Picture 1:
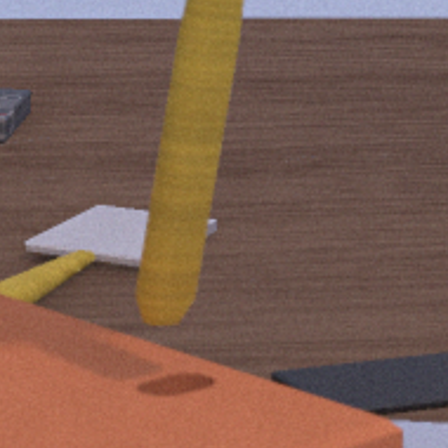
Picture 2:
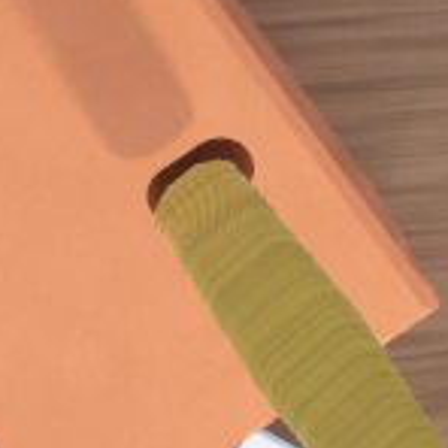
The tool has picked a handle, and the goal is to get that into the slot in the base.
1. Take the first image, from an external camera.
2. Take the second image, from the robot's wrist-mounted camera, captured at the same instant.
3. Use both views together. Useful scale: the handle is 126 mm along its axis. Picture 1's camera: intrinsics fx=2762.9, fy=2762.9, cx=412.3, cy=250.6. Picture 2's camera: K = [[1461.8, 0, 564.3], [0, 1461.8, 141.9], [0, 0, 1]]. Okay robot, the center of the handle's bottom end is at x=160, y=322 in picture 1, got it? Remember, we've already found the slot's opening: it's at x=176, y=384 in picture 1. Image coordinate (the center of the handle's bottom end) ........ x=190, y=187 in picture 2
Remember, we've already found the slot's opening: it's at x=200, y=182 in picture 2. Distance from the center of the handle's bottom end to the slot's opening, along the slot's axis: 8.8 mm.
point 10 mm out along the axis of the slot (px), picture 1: x=177, y=319
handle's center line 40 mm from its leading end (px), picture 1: x=205, y=57
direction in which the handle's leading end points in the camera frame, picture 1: [-0.18, 0.97, 0.18]
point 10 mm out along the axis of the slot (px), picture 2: x=210, y=216
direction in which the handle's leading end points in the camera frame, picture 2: [-0.46, -0.31, 0.83]
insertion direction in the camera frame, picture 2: [-0.32, -0.35, 0.88]
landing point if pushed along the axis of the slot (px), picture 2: x=182, y=158
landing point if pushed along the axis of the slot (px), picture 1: x=159, y=378

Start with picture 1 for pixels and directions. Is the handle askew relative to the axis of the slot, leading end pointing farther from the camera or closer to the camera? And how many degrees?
closer, 3.4 degrees

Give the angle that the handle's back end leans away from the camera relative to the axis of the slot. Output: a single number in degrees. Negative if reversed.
3.4

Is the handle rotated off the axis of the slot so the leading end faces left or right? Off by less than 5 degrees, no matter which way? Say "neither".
left

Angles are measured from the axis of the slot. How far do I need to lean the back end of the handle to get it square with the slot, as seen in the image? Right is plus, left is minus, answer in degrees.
-8.0°

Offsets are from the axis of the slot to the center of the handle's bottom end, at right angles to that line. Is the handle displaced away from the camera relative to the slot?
Yes

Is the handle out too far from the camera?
Yes

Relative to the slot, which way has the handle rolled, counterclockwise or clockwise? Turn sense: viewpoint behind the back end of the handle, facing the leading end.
counterclockwise
